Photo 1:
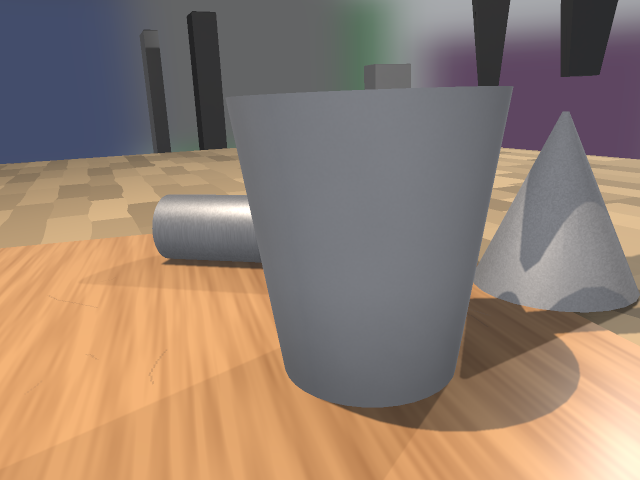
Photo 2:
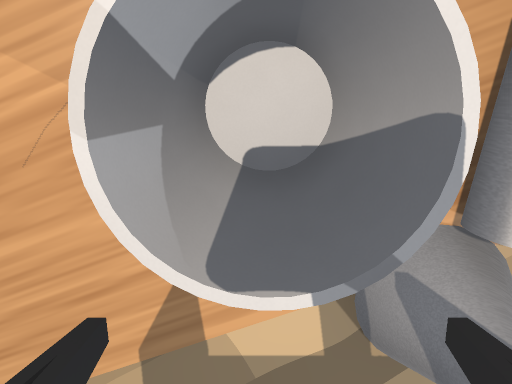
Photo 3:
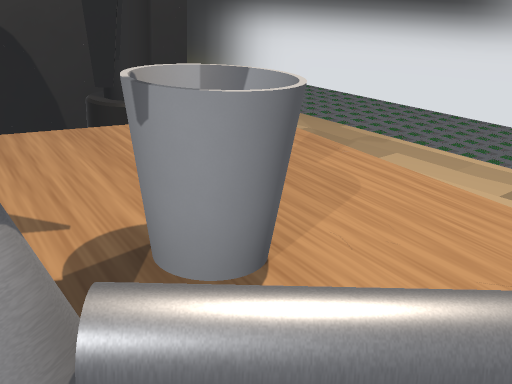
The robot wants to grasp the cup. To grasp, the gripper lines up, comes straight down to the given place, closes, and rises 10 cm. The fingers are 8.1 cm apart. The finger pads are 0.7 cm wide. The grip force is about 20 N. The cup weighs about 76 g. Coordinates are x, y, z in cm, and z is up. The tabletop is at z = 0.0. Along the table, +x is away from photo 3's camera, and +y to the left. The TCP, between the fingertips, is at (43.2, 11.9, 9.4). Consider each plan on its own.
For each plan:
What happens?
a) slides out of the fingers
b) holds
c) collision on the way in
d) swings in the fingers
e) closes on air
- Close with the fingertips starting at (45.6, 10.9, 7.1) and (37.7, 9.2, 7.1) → c
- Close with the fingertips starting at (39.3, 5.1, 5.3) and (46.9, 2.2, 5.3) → a
